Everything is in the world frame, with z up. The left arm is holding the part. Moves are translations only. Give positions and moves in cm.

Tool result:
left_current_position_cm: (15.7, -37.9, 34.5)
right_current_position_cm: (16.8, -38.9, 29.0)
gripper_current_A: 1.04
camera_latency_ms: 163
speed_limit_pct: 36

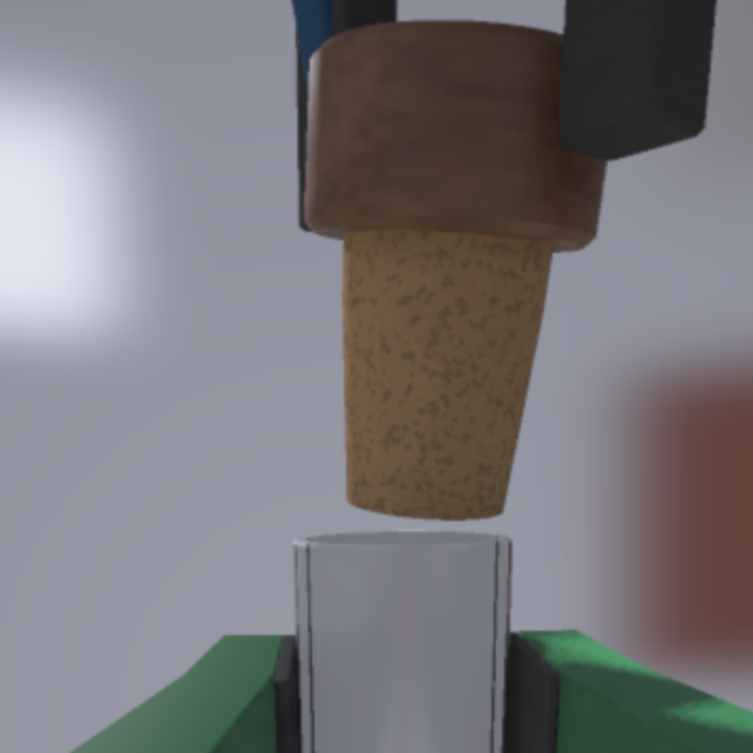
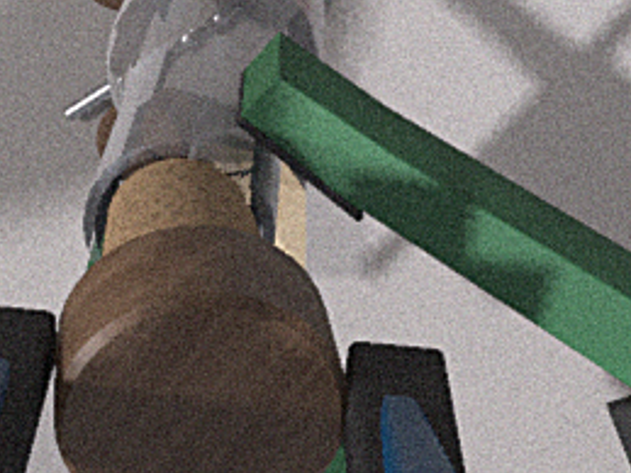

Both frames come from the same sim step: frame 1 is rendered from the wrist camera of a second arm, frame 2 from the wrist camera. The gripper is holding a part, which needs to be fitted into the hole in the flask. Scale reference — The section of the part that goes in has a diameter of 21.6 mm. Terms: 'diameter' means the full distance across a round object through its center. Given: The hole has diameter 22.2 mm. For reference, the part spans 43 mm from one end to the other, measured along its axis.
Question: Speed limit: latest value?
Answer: 36%
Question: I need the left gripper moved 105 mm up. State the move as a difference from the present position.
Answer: (0.0, 0.0, 10.5)
